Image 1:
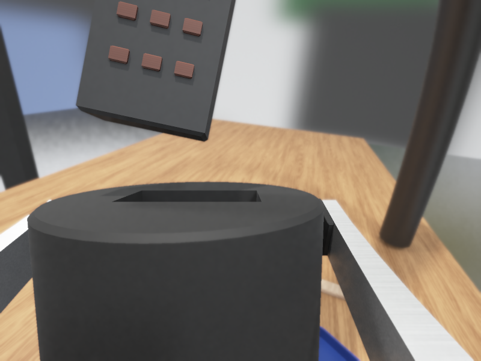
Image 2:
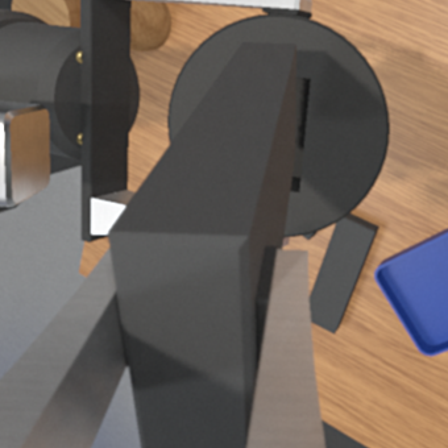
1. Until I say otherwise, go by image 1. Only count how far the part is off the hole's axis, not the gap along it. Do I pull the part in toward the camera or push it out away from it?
Pull it in toward the camera, 3.9 mm.

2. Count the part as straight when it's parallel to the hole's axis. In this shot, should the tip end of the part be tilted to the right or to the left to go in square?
It should be tilted to the right.

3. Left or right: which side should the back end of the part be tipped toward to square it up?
Left

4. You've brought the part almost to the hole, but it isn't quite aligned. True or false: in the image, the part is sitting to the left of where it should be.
True

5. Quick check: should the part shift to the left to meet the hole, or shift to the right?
It should shift to the right.

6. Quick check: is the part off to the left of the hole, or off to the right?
It's off to the left.
